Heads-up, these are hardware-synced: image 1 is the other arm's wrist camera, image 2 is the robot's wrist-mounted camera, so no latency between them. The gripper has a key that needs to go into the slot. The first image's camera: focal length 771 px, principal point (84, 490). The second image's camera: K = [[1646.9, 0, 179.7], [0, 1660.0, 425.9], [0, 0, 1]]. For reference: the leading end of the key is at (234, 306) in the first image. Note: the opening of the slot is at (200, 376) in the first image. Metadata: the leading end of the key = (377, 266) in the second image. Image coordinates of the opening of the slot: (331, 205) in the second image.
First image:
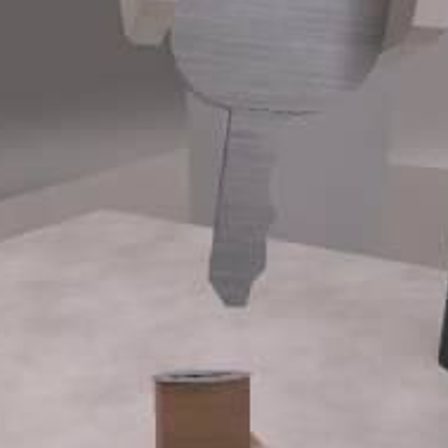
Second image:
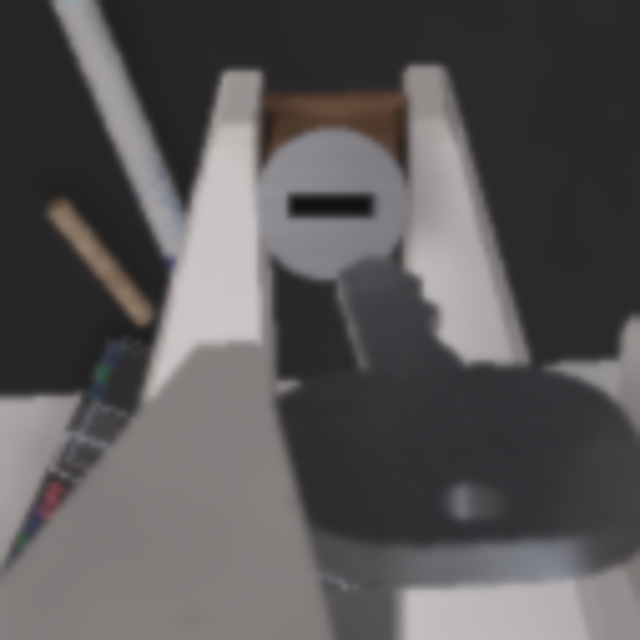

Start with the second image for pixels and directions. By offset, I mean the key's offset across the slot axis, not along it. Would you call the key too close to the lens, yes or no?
No
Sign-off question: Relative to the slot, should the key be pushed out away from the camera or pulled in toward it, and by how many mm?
In toward the camera, 3 mm
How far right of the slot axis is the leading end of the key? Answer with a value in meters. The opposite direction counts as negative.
0.004
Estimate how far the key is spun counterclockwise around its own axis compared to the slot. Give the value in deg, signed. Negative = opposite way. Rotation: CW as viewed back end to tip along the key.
0
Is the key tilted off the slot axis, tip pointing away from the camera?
no
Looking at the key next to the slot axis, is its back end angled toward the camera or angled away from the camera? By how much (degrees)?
5° away
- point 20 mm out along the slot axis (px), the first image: (198, 213)
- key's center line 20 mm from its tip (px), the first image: (259, 130)
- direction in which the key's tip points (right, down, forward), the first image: [-0.08, 0.94, 0.33]
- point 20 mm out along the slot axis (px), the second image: (327, 274)
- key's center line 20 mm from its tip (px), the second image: (416, 371)
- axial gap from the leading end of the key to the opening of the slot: 0.009 m
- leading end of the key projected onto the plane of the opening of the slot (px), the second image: (376, 237)
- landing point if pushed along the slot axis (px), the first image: (235, 376)
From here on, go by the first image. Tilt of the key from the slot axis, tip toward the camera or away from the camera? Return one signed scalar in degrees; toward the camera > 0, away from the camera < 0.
-4
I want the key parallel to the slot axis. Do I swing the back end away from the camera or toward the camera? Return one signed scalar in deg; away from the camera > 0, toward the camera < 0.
4
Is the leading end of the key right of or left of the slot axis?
right
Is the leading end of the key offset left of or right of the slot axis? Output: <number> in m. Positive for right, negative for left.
0.004
